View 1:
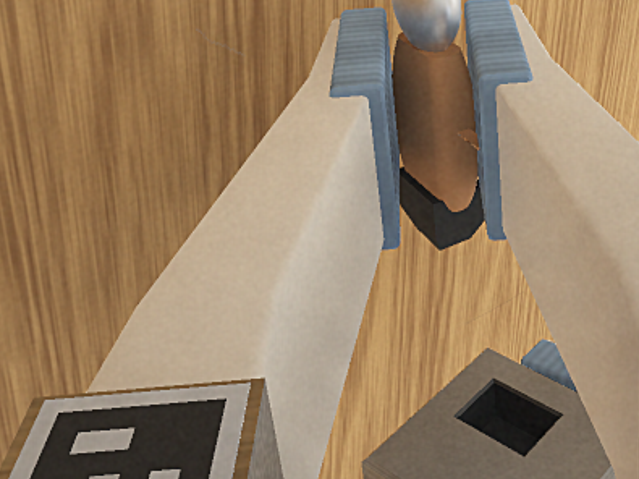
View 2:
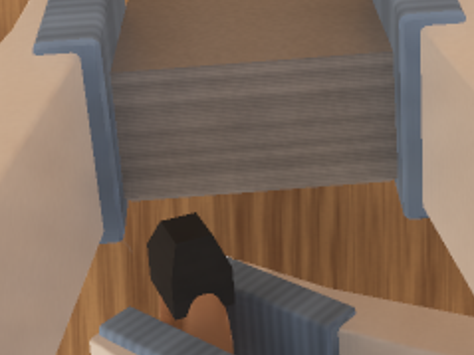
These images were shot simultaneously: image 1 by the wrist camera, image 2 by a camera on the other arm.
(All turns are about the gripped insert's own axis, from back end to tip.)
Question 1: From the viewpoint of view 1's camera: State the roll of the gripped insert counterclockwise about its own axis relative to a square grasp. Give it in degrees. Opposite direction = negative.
28
